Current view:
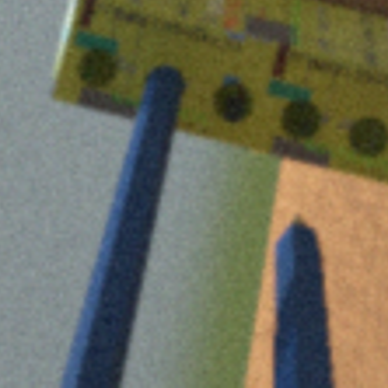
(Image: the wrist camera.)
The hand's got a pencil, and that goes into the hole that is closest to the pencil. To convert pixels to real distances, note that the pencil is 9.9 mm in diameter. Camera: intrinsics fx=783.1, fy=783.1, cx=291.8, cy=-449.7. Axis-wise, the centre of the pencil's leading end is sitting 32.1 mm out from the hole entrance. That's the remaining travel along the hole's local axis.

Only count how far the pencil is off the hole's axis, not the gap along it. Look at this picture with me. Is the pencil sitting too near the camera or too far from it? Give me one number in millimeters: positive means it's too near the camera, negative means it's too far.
+2.7 mm
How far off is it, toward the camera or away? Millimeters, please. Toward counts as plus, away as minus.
+2.7 mm
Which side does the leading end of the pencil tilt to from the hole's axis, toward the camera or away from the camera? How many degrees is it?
19° away
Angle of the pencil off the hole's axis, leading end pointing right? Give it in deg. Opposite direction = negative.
-1
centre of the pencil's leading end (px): (297, 215)
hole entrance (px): (301, 120)
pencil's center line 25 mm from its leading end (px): (300, 279)
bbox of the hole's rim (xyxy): [280, 99, 321, 140]
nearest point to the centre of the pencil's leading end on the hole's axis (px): (301, 228)
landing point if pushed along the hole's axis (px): (297, 109)
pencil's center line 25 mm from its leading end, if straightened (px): (297, 330)
